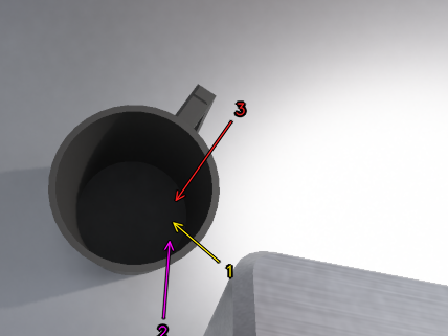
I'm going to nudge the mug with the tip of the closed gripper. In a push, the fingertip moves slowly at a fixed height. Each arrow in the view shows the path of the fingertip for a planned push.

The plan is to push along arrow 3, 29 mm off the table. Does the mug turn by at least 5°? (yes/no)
yes
